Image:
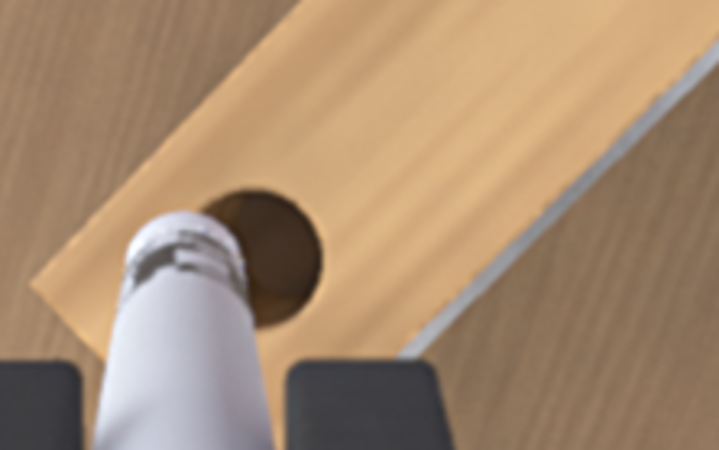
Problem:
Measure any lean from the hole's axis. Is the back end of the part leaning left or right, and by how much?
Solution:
Right, 11°
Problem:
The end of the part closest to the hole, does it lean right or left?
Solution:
It leans left.
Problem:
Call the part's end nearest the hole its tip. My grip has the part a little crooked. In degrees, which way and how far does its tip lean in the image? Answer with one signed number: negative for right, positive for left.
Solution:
11°
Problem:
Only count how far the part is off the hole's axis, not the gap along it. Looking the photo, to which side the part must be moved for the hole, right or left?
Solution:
Right
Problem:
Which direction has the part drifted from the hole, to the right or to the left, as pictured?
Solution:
It has drifted to the left.
